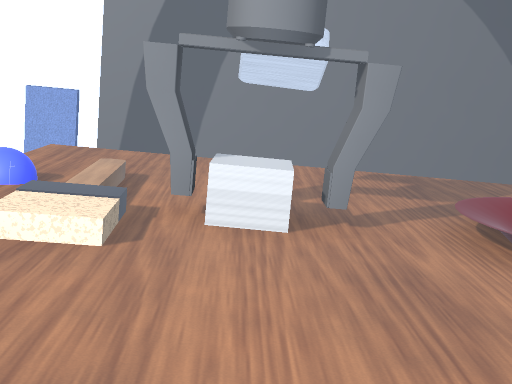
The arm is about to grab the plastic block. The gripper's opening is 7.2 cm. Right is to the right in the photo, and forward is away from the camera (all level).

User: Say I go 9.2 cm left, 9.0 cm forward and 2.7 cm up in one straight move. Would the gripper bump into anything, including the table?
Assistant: Yes
